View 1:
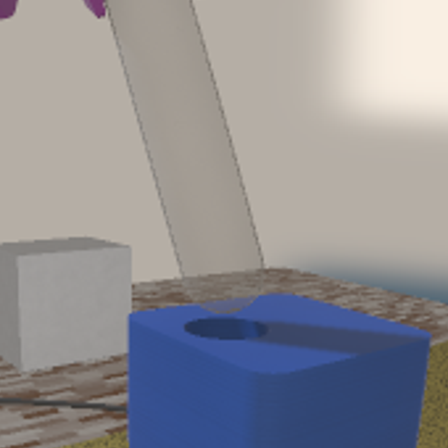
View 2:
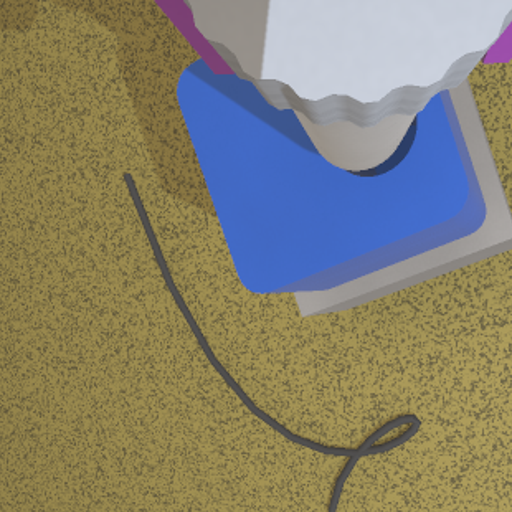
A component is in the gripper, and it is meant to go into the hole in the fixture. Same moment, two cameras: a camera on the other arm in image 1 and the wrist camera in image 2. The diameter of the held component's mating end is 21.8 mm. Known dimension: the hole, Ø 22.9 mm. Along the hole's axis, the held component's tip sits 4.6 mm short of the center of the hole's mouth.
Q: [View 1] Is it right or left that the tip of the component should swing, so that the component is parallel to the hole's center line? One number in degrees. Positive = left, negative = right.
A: 17
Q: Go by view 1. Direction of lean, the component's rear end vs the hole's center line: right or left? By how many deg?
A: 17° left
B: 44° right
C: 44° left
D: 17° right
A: A
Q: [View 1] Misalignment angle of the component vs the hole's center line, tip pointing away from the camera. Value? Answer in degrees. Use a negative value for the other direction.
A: 0
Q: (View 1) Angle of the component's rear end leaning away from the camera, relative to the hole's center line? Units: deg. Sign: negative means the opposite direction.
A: 0
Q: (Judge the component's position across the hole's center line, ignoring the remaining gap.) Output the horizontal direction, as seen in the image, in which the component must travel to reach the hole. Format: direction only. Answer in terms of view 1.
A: left
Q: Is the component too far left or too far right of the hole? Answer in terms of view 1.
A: right
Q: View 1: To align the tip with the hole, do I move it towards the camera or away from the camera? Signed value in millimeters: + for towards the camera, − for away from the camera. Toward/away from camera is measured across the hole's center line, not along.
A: 0.9
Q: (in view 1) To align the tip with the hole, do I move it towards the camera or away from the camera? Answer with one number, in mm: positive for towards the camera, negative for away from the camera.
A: 0.9
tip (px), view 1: [234, 310]
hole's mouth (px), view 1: [226, 328]
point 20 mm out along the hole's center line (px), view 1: [229, 253]
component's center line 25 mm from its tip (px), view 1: [209, 219]
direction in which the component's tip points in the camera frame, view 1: [0.26, 0.94, 0.21]
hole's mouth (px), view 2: [370, 128]
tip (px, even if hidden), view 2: [357, 125]
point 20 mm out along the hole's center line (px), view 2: [346, 106]
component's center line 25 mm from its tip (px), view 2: [357, 107]
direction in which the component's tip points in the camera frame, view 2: [0.09, -0.27, 0.96]
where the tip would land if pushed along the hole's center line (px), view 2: [362, 130]
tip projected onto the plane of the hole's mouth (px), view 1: [233, 327]
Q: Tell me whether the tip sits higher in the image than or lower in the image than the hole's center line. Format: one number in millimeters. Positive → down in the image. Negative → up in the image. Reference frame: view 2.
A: 0.3
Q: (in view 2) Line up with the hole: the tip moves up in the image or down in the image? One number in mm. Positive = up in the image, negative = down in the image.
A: 0.3
